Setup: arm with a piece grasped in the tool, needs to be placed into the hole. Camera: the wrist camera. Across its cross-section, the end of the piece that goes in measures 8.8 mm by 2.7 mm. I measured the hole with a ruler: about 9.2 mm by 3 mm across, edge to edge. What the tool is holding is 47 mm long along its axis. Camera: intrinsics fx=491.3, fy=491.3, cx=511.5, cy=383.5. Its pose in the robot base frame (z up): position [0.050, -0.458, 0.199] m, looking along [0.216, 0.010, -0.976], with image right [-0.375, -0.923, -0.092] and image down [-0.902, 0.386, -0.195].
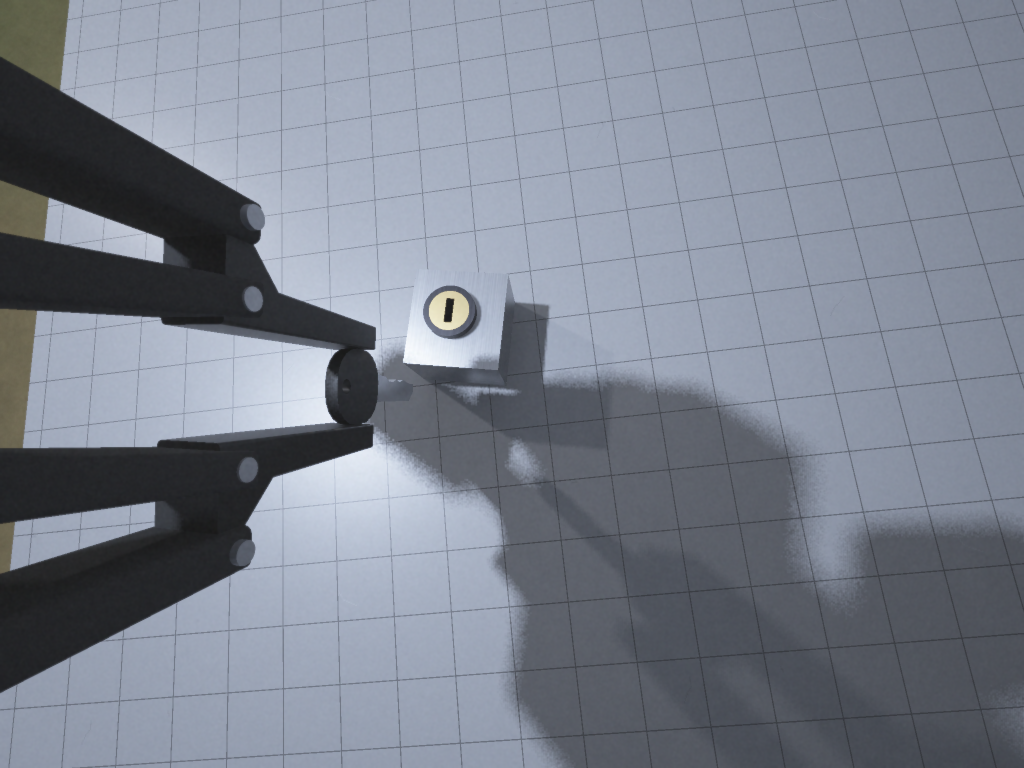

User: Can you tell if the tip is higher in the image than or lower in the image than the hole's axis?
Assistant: lower

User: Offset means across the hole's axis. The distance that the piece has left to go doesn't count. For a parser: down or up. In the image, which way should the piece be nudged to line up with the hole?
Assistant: up

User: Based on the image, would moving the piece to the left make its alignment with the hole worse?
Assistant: Yes

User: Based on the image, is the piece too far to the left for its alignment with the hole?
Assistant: Yes

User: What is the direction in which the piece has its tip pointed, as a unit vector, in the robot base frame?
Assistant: [0.11, -0.20, -0.97]

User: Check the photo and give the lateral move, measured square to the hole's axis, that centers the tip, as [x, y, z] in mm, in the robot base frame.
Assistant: [21.4, -23.0, 0.0]

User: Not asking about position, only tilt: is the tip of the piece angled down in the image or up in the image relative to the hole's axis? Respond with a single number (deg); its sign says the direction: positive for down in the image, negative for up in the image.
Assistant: -10

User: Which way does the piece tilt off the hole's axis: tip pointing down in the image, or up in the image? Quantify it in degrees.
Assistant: up, 10 degrees

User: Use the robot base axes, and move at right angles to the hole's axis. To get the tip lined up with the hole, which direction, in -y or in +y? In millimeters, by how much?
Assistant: -y, 23.0 mm

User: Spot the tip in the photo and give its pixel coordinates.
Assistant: (409, 387)

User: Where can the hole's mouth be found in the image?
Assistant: (448, 310)

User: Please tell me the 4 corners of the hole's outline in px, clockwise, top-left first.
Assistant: (446, 298), (454, 298), (451, 322), (443, 322)

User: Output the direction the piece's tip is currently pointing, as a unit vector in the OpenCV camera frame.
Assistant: [0.23, 0.02, 0.97]

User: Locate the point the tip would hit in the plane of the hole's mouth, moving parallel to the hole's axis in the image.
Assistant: (409, 388)

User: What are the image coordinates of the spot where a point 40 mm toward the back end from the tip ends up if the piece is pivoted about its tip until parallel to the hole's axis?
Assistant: (366, 360)
